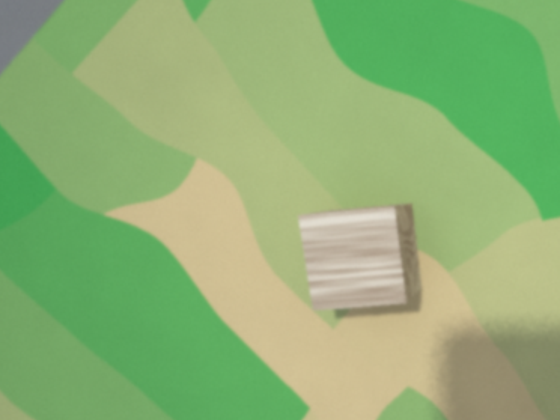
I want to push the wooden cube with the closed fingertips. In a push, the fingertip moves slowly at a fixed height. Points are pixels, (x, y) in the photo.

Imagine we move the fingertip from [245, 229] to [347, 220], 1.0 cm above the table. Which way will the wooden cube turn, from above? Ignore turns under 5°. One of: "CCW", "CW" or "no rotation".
CW

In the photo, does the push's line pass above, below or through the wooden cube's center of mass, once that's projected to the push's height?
Above it

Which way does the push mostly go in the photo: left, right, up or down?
right
